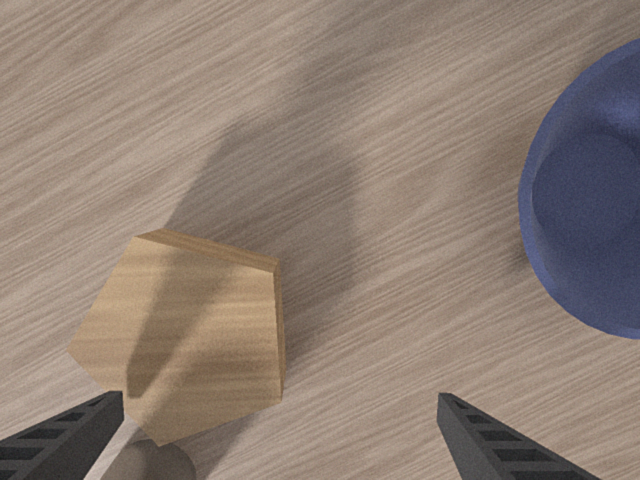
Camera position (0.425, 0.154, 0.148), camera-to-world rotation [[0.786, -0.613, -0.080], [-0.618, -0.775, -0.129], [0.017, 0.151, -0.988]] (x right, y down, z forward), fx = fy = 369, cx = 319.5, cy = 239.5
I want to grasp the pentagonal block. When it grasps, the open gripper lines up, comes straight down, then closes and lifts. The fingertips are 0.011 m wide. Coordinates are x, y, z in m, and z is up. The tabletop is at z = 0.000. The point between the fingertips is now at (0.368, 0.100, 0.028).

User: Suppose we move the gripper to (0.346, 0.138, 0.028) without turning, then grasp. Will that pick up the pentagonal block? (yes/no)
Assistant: no
